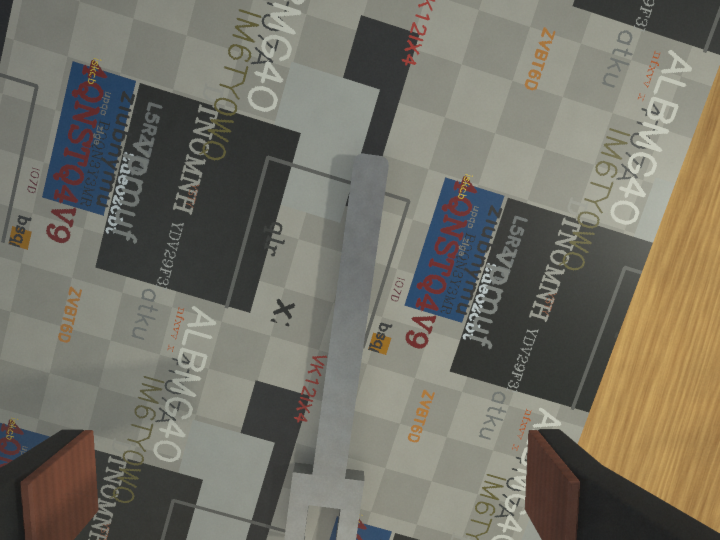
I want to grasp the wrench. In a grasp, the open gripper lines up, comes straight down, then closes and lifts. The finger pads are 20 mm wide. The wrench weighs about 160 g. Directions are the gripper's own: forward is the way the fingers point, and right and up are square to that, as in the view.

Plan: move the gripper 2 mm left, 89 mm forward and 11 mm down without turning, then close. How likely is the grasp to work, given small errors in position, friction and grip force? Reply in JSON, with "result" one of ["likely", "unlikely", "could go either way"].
{"result": "likely"}

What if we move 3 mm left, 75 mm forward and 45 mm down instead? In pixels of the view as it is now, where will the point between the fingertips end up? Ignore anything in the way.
(321, 477)
